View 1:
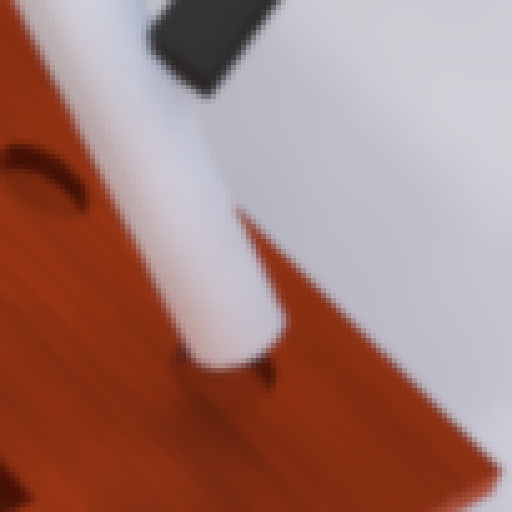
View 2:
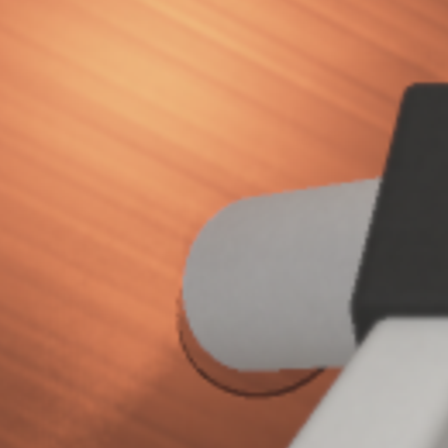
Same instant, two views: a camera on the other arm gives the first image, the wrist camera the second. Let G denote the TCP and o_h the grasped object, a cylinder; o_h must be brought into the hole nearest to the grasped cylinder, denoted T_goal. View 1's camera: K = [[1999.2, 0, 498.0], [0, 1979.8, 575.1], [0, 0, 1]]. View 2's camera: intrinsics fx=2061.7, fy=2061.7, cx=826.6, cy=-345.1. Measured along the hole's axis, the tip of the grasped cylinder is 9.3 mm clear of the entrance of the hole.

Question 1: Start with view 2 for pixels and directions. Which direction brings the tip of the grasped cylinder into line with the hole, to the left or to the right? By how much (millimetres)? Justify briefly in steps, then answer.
Leading end at (258, 282), hole at (266, 307)
Gap along the axis ≈ 9.3 mm
Pushed straight in, it lands at (256, 277)
Its miss has a component of 12.1 px to the left
Scale that way ≈ 12.82 px/mm
Offset = 12.1 / 12.82 = 0.9 mm
=> Right, 0.9 mm
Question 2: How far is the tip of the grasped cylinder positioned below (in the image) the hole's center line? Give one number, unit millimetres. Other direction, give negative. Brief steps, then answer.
Leading end at (258, 282), hole at (266, 307)
Gap along the axis ≈ 9.3 mm
Pushed straight in, it lands at (256, 277)
Its miss has a component of 30.1 px toward the top of the picture
Scale that way ≈ 12.99 px/mm
Offset = 30.1 / 12.99 = 2.3 mm
=> -2.3
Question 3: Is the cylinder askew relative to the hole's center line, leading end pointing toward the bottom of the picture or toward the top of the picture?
Down
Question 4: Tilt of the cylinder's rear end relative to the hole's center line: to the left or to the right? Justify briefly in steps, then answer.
Leading end at (258, 282)
10 mm back along its center line: (333, 274)
If it were straight, that would be at (260, 288)
The difference has a component of 72.8 px to the right
At about 14.15 px/mm, that's 72.8 / 14.15 = 5.1 mm
Its rear end leans asin(5.1 / 10) = 31° that way, so its leading end points to the left
=> Right
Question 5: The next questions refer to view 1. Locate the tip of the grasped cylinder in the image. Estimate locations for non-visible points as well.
(236, 333)
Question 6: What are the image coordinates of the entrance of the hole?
(224, 367)
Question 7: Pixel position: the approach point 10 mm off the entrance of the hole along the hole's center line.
(238, 315)
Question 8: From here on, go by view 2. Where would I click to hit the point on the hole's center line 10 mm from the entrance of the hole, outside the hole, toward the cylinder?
(269, 314)
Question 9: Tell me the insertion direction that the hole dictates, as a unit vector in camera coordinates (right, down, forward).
[-0.28, 0.24, 0.93]
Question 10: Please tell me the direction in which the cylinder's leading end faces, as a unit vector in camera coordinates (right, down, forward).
[-0.73, 0.25, 0.64]
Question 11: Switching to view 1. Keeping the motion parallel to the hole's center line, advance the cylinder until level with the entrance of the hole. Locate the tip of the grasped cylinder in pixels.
(224, 380)
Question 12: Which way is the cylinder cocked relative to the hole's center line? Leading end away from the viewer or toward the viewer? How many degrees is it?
Toward, 3°
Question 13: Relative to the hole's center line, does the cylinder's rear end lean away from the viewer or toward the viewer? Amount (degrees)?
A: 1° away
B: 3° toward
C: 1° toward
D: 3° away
D
